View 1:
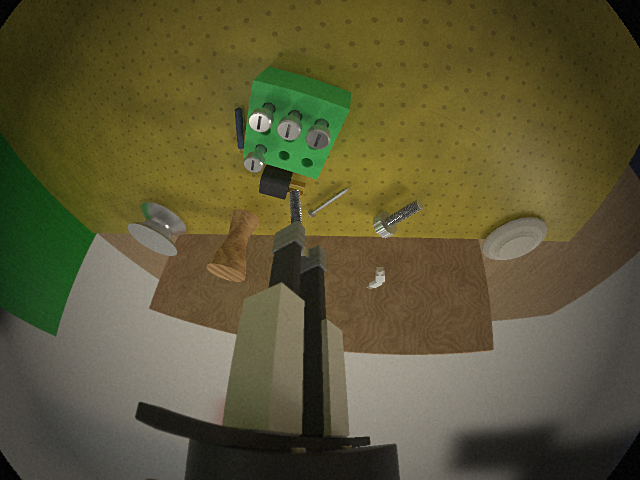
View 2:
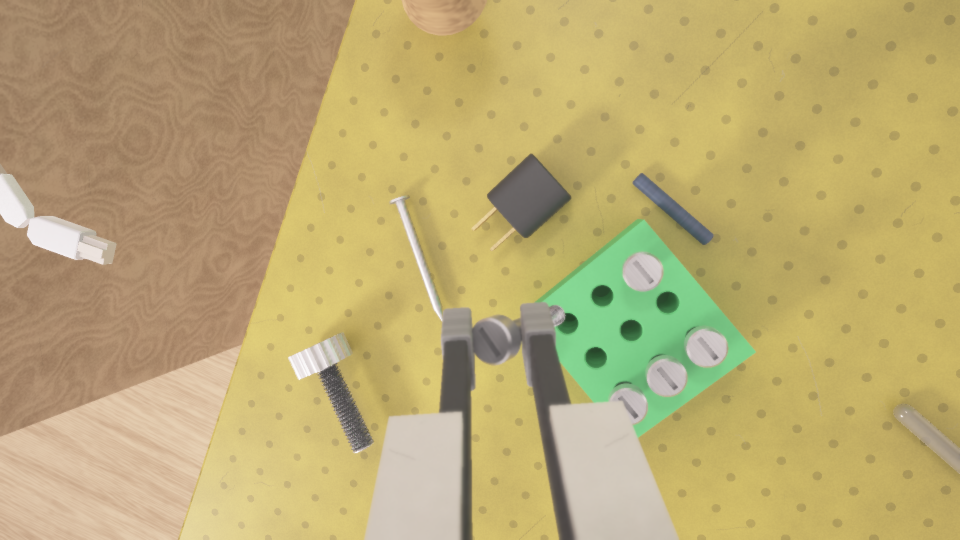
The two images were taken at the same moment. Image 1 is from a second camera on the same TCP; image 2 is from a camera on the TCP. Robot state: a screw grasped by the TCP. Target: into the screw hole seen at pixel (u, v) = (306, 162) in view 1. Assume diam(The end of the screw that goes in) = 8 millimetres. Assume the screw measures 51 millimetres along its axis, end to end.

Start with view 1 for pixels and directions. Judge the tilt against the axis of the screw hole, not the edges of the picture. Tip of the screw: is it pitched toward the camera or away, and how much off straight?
Toward, 14°
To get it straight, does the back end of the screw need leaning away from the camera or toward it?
Toward the camera
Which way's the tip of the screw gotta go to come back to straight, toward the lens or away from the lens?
Away
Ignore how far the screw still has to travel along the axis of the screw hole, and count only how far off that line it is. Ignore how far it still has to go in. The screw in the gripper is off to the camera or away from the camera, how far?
Away from the camera, 8 mm.
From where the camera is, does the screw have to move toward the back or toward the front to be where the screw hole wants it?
front
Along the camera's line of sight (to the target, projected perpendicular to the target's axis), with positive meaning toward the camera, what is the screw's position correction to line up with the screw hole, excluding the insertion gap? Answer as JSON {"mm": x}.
{"mm": 8}
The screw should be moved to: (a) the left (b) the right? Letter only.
b
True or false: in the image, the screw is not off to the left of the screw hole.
False
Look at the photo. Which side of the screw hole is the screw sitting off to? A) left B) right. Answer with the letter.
A
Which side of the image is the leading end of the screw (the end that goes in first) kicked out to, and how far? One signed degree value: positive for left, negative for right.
17°
